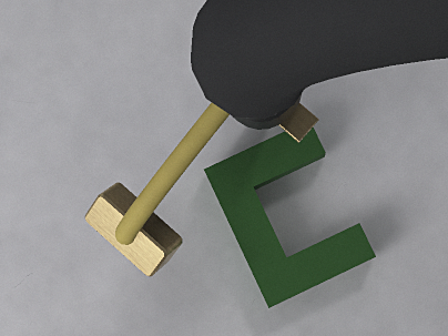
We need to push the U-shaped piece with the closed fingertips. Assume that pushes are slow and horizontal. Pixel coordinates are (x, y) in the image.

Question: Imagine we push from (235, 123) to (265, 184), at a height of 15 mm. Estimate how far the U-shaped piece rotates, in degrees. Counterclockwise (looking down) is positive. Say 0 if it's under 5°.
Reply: 0
